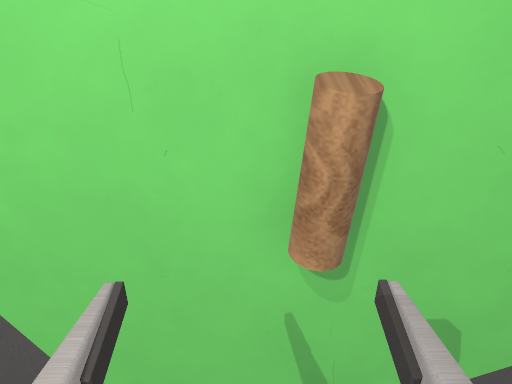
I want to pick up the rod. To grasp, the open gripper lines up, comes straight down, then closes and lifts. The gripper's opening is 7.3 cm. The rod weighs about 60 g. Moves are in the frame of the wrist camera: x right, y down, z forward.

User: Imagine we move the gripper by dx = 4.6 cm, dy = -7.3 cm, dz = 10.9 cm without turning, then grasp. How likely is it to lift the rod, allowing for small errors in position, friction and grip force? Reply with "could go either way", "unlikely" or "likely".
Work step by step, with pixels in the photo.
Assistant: Open fingertips: (271, 110) and (408, 109)
Their height above the table: 1.0 cm
Way in: clear.
The fingers overlap it by 2.4 cm from their tips.
Width at the pads: 3.4 cm
Once gripped, the pads press on it about 5° from head-on.
Weight: about 60 g
Center of mass: (330, 176), 3.7 cm horizontally from the middle of where it's gripped
The pads can hold that.
Answer: likely
